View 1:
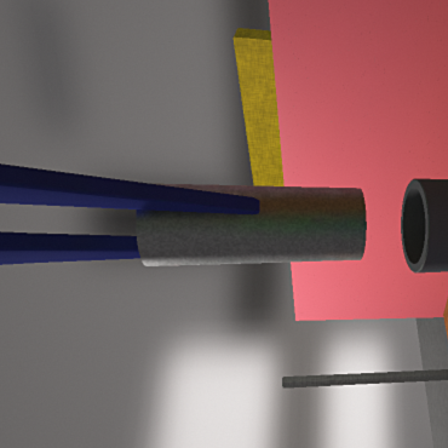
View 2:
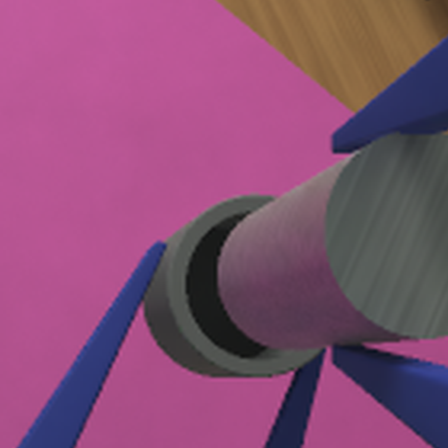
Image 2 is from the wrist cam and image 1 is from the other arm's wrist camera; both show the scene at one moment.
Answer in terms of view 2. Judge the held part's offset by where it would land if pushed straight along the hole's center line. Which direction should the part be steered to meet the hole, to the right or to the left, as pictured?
It should be steered to the left.

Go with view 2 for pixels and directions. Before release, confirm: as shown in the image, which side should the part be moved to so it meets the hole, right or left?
Left

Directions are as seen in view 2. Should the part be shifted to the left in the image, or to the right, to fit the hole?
It should be shifted to the left.
